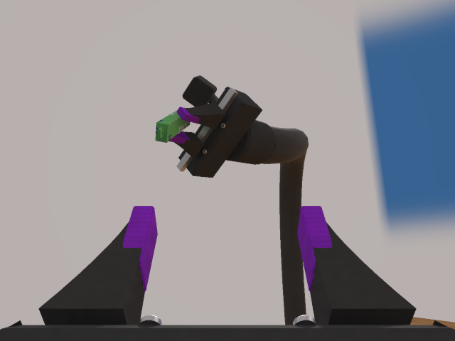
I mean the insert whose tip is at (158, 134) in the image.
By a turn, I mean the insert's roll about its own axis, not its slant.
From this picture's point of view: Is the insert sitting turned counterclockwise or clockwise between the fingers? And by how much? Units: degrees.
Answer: counterclockwise, 27°

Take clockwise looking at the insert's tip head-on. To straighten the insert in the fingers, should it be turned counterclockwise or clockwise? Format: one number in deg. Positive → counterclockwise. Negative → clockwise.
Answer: -27

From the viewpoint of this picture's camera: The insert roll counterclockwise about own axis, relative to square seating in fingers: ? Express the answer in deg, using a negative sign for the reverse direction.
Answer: 27
